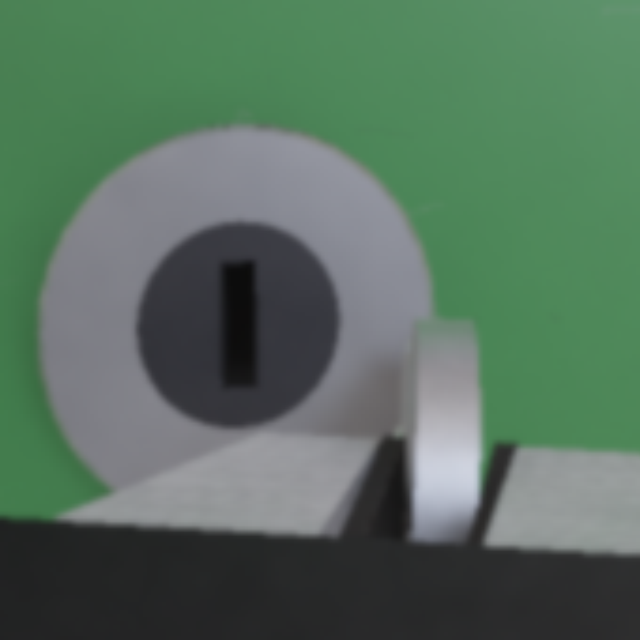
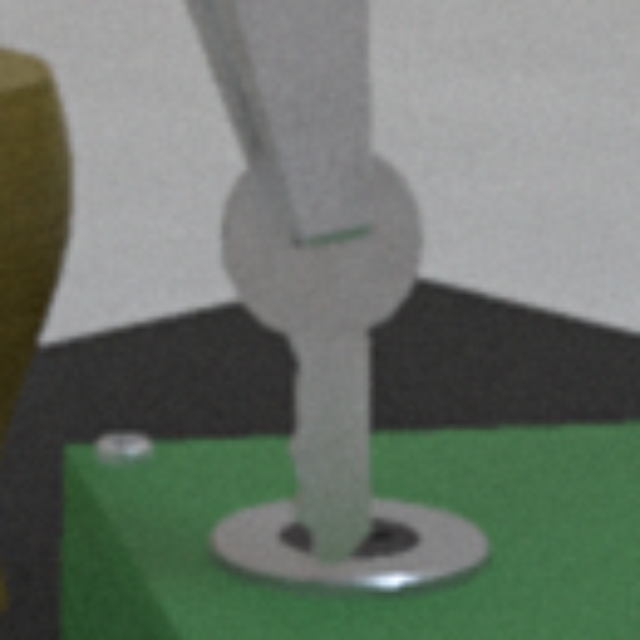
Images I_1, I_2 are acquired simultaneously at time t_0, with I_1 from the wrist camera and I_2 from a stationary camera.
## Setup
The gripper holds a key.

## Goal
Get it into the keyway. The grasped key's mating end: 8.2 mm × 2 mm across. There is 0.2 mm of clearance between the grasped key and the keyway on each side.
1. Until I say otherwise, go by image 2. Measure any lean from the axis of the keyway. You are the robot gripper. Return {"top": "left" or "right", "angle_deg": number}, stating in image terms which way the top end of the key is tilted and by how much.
{"top": "left", "angle_deg": 2.6}
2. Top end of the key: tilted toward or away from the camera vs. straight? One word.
away
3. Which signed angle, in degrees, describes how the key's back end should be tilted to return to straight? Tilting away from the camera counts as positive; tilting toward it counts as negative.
-2.0°
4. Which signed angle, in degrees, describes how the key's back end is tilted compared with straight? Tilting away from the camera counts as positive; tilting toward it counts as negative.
+2.0°
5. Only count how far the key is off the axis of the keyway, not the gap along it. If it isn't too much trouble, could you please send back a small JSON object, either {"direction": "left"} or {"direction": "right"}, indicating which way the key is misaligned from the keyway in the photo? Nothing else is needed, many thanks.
{"direction": "left"}
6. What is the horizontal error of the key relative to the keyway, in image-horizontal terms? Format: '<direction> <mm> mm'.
left 2 mm
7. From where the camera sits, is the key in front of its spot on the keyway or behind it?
in front
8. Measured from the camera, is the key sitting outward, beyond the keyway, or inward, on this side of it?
Inward
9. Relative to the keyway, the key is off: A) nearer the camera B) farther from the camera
A
